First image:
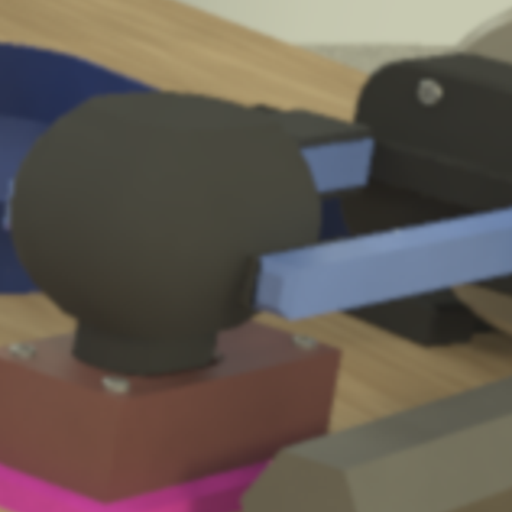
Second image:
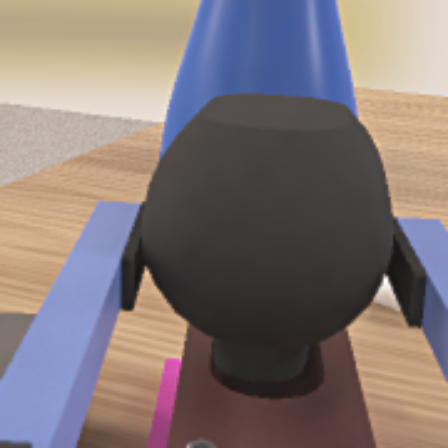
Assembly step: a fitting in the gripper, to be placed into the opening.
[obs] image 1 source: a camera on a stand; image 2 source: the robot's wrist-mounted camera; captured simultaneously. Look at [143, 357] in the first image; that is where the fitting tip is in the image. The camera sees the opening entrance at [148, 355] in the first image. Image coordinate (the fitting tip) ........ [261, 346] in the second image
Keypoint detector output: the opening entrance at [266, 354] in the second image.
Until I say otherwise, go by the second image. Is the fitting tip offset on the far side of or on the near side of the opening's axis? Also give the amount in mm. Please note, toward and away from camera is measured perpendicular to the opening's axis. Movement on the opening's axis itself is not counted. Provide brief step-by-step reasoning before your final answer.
The second image: tip at [261, 346], opening at [266, 354]
The first image: tip at [143, 357], opening at [148, 355]
Let g be the gap along the axis, d the offset away from the second image's camera, and s the offset to the right in the second image
s ≈ -1.0 mm
In the second image it looks 1.4 mm out along the axis: 0.9 g + 0.43 d = 1.4
In the first image it looks -0.6 mm out along the axis: 0.96 g - 0.21 d + 0.16 s = -0.6
Solving: g = 0.2 mm, d = 2.9 mm
So: 2.9 mm to the far side
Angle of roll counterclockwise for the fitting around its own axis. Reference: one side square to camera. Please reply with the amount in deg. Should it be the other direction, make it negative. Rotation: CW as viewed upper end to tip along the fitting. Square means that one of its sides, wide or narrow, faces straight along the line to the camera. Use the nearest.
-3
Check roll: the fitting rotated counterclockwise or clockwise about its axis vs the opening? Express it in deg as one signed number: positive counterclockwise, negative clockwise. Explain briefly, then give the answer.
Across its tip, its midline runs from [218, 342] to [305, 351]
Matched to the opening, that would run from [218, 344] to [305, 349]
So it's rolled about 5° clockwise
So: -5
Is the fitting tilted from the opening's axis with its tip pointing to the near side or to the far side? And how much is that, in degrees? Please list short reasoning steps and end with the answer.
Tip at [261, 346]
30 mm back along its center line: [271, 197]
If it were straight, that would be at [271, 197]
The difference has a component of 0.0 px to the near side
At about 1.47 px/mm, that's 0.0 / 1.47 = 0.0 mm
Its upper end leans asin(0.0 / 30) = 0° that way
So: 0°
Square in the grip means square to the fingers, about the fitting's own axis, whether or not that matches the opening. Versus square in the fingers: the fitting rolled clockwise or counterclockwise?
clockwise
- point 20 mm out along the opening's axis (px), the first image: [164, 250]
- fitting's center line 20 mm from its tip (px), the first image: [159, 252]
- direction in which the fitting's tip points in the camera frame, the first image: [-0.12, 0.93, 0.34]
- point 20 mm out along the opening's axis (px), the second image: [273, 255]
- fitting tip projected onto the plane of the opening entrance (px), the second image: [261, 347]
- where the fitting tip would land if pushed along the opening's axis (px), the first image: [142, 358]
